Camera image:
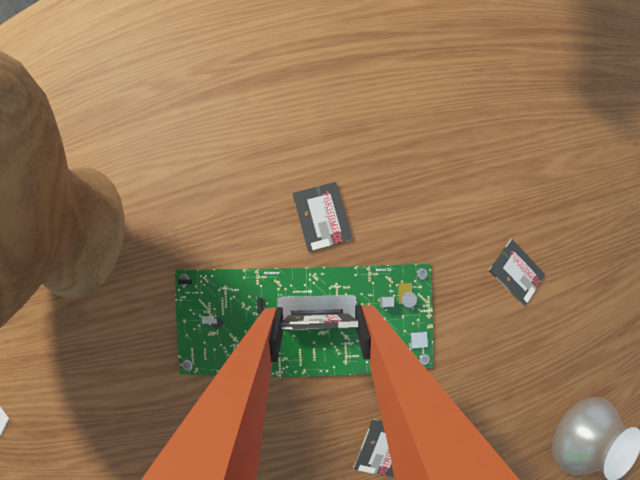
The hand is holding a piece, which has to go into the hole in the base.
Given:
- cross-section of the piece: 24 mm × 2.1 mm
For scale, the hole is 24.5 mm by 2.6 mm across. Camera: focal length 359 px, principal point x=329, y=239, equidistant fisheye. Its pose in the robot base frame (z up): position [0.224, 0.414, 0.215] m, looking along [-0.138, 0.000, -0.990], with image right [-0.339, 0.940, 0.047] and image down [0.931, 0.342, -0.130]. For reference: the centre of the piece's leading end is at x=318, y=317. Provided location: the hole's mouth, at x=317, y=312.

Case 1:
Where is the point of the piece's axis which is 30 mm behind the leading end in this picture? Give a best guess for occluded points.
x=319, y=324
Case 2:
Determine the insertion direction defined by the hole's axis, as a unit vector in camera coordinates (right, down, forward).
[-0.05, 0.13, 0.99]
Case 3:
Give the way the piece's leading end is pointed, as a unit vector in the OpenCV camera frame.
[-0.05, 0.13, 0.99]
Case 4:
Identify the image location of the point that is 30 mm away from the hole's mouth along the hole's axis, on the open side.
x=318, y=318
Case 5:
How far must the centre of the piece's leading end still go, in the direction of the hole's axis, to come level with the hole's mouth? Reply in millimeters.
Can't tell exactly when looking along the axis: about 22 to 40 mm. A look from the side would settle it.
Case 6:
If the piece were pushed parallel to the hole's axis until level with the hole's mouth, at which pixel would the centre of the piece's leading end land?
x=317, y=312
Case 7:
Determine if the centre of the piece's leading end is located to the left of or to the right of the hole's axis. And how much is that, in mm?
Right, 0.1 mm
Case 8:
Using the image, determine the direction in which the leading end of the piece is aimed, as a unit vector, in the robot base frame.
[0.00, 0.00, -1.00]
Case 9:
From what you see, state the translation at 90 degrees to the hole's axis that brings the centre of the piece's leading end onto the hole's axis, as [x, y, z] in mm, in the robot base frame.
[0.0, -0.1, 0.0]
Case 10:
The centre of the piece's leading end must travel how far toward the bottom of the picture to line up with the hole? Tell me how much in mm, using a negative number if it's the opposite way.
0.0
